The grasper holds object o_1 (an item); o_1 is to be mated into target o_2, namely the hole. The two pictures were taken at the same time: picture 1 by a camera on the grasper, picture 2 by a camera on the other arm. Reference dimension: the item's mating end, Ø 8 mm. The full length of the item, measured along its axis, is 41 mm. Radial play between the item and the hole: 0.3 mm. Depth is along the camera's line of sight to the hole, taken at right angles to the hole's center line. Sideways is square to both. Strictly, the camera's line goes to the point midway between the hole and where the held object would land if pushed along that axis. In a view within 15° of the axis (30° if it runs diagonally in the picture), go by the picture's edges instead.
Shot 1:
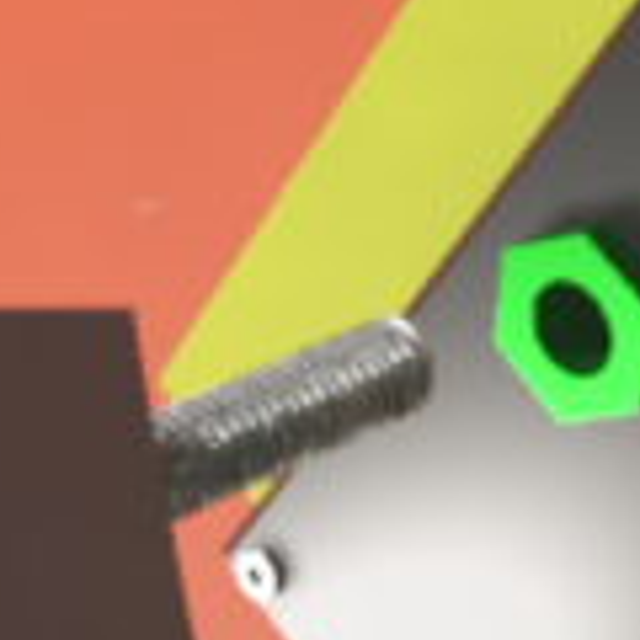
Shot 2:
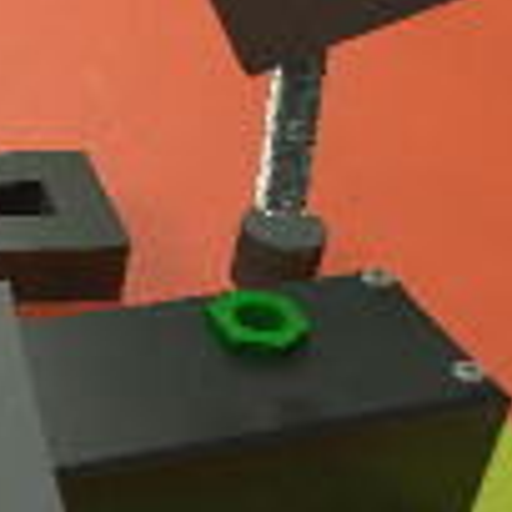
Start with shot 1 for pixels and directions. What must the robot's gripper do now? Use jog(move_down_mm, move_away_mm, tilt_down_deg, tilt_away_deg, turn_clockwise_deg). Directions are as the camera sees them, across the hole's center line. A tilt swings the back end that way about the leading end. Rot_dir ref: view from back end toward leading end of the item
jog(3.9, 0.5, 3, -4, 0)
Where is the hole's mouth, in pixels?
[571, 329]
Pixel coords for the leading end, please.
[401, 363]
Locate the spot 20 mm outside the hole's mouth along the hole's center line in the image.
[409, 418]
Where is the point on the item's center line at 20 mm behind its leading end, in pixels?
[197, 453]
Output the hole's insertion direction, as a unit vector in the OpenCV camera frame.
[0.75, -0.33, 0.58]
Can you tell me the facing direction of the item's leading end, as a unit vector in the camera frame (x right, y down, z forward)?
[0.80, -0.31, 0.51]
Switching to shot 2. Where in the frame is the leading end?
[280, 206]
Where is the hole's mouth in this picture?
[259, 316]
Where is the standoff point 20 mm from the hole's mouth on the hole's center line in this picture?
[284, 211]
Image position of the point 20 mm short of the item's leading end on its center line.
[296, 88]
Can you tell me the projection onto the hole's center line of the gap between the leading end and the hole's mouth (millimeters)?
18.6 mm
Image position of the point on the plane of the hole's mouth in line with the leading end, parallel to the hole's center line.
[257, 303]
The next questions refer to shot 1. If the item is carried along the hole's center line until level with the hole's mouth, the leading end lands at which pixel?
[553, 284]
